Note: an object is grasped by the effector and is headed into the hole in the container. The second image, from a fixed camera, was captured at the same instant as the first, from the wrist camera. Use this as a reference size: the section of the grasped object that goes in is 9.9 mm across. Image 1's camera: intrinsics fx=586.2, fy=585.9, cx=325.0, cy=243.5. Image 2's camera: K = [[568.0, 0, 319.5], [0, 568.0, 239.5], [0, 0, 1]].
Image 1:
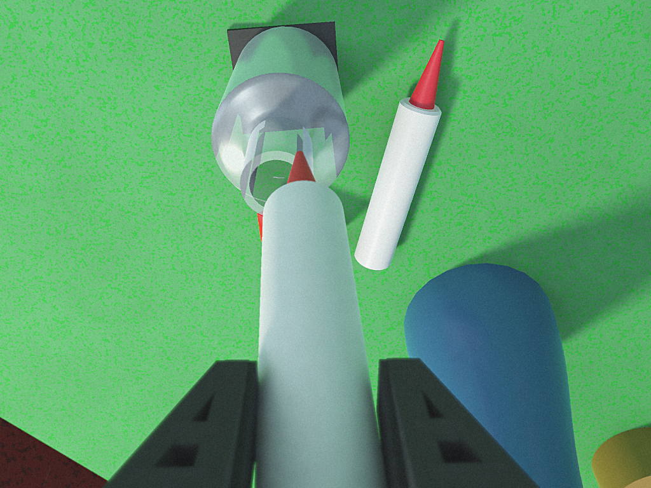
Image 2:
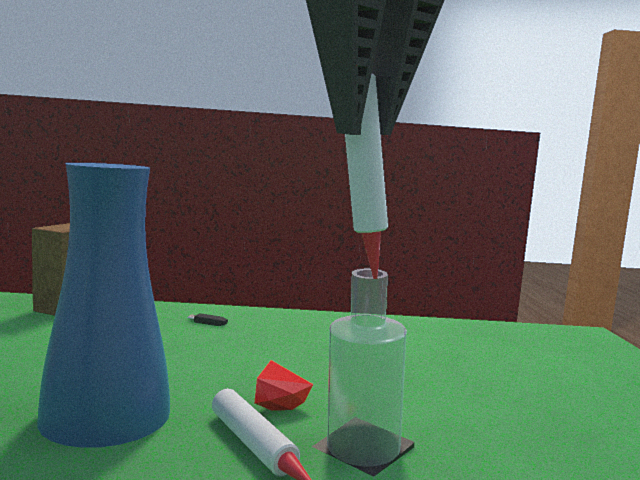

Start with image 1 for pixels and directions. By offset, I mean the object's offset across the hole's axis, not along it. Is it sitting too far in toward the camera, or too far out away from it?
Too far in toward the camera

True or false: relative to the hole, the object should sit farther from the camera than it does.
True

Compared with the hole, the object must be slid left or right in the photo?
Left

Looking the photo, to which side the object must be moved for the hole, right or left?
Left

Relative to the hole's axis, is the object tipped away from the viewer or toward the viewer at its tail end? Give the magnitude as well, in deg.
7 degrees away

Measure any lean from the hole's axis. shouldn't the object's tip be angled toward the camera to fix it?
no

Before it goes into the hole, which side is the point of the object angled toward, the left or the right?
It's angled toward the left.

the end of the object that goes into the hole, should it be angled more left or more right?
right
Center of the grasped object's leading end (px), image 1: (299, 154)
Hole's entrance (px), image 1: (276, 185)
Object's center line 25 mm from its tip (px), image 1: (303, 215)
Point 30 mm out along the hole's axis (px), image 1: (270, 249)
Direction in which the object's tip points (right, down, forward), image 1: [-0.07, -0.61, 0.79]
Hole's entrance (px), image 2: (369, 273)
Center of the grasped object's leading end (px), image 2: (375, 278)
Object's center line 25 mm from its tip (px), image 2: (370, 227)
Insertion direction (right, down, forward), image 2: [-0.01, 0.98, 0.22]
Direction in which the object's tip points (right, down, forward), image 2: [0.10, 0.98, 0.16]
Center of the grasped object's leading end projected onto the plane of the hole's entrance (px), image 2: (375, 279)
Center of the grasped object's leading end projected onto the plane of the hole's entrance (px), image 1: (299, 154)

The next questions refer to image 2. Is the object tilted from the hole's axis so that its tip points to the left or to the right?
Right
